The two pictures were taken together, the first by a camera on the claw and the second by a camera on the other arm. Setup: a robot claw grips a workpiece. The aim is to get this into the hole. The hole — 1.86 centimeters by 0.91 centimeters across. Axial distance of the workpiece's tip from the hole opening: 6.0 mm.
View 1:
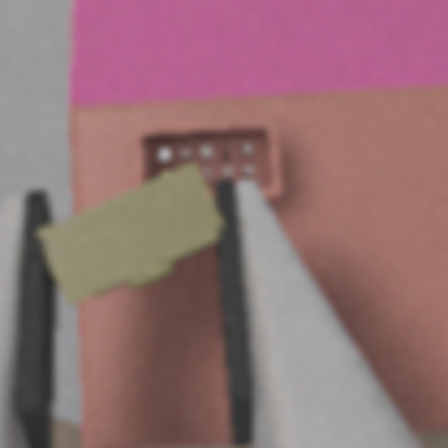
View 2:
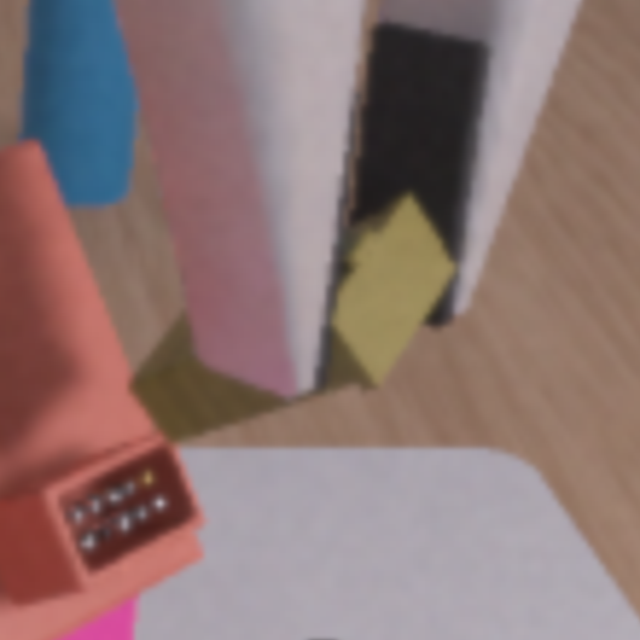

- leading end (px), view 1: (141, 243)
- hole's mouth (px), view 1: (206, 160)
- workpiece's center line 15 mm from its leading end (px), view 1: (136, 238)
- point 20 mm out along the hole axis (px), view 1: (209, 143)
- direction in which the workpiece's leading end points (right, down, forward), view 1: [-0.02, 0.13, 0.99]
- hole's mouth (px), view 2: (129, 507)
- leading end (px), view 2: (186, 365)
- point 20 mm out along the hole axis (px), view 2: (266, 466)
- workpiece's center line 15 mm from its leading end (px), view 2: (289, 327)
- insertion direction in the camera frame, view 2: [-0.62, 0.17, 0.76]
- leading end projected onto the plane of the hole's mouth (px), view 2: (147, 380)
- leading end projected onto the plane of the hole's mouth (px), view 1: (143, 244)

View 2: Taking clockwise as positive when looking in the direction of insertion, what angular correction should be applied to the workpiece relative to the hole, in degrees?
21°

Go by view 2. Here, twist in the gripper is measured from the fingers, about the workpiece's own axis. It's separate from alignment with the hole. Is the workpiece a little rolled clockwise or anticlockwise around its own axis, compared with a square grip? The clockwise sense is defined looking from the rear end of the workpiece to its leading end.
anticlockwise

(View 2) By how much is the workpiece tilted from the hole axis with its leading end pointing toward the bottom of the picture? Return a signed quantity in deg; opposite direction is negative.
0

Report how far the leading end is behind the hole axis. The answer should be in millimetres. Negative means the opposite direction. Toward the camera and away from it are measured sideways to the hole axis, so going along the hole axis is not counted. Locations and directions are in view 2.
+8.6

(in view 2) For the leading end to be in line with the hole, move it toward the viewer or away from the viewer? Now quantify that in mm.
8.6 mm toward

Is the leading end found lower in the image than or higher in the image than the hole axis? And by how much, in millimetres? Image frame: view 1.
12.0 mm lower

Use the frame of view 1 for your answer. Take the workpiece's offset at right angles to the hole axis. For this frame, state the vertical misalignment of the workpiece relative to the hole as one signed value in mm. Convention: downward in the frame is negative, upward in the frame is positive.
-12.0 mm

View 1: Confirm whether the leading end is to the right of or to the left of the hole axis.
left
